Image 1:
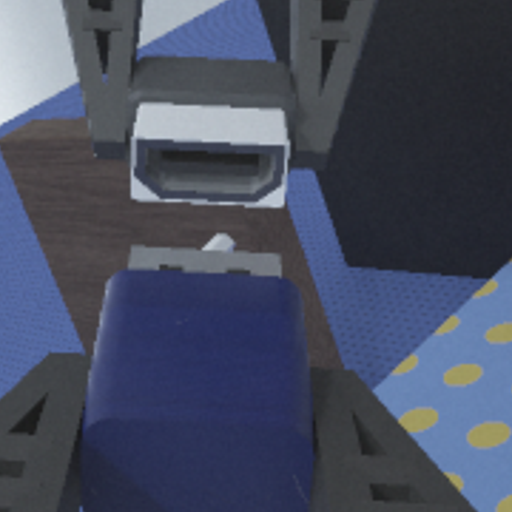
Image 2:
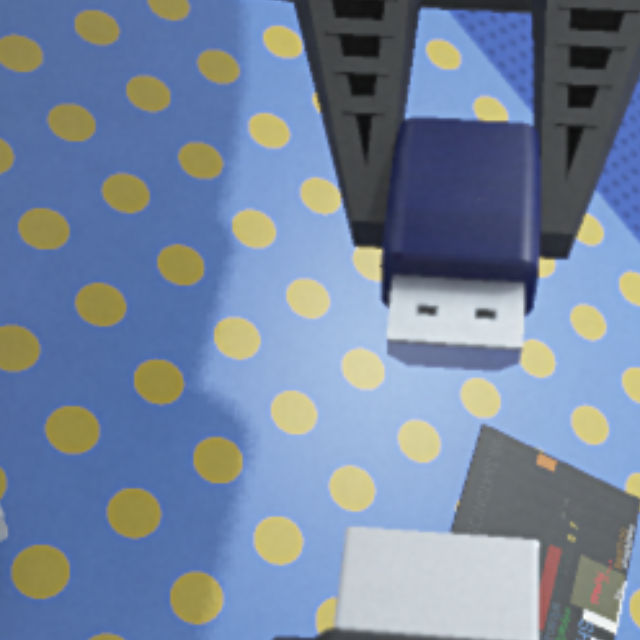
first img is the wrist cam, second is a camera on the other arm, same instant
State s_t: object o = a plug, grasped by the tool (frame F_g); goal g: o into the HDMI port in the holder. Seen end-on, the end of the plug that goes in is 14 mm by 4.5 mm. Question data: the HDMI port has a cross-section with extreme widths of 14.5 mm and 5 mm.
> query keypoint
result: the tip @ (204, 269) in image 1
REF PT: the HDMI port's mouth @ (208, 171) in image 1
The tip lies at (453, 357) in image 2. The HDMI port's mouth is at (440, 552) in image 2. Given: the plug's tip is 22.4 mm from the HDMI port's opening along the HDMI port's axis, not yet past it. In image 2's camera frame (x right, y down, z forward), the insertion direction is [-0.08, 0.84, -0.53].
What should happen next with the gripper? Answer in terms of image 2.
It's lined up and straight, so slide it straight in.
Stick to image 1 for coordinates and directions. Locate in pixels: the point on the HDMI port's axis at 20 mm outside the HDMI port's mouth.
(205, 257)
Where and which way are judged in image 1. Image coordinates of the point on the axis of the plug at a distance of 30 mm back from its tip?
(195, 475)
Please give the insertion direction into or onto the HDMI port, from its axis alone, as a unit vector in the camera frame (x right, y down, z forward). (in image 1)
[0.06, -0.41, 0.91]
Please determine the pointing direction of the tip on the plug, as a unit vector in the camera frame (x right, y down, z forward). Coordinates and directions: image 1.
[0.06, -0.41, 0.91]
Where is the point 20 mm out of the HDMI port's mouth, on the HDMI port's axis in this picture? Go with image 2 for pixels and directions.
(452, 376)
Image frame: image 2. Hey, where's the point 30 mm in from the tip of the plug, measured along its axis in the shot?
(466, 154)
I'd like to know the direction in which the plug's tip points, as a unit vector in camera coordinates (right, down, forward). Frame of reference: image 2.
[-0.08, 0.84, -0.53]
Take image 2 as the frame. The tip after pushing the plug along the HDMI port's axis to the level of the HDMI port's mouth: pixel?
(440, 552)
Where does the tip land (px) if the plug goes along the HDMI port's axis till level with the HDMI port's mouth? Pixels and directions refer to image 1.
(208, 171)
